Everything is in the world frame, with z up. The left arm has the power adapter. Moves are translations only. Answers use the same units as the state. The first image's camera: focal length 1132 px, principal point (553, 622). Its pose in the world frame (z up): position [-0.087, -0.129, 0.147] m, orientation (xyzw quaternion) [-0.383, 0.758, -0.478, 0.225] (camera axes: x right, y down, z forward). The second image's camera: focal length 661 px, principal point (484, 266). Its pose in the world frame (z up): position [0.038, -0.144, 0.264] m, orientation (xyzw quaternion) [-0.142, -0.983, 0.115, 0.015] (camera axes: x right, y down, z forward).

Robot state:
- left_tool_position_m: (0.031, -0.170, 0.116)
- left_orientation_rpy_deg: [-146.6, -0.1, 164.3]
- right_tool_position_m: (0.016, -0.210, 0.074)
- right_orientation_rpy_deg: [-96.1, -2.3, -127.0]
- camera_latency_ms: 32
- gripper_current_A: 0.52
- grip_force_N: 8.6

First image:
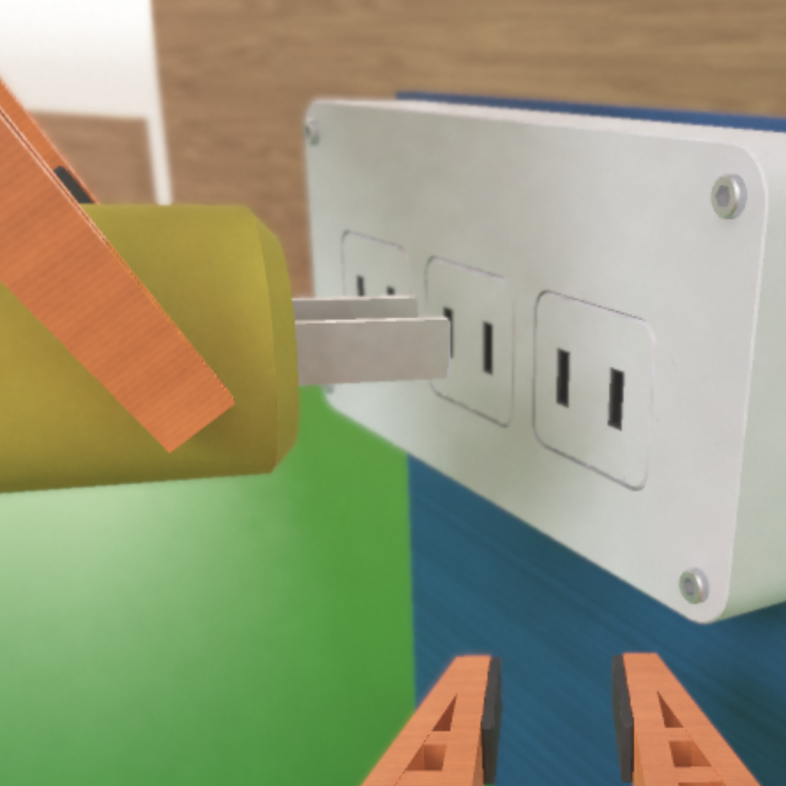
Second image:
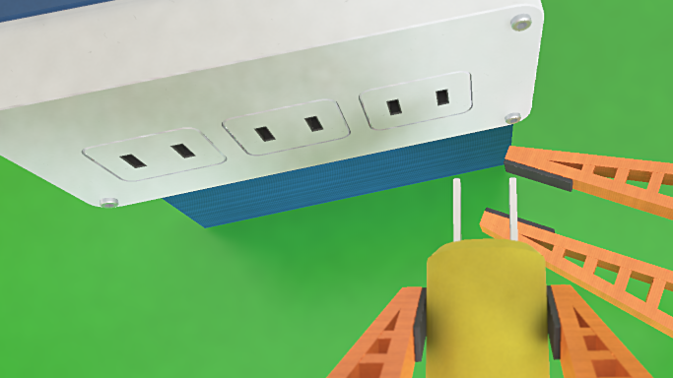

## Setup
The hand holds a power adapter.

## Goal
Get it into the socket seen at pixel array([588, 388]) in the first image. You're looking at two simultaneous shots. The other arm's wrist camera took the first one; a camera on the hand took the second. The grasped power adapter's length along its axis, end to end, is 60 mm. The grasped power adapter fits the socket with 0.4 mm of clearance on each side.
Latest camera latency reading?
32 ms
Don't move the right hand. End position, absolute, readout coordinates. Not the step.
(0.016, -0.210, 0.074)
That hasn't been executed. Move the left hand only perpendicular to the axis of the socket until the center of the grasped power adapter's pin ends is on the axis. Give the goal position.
(0.042, -0.171, 0.104)
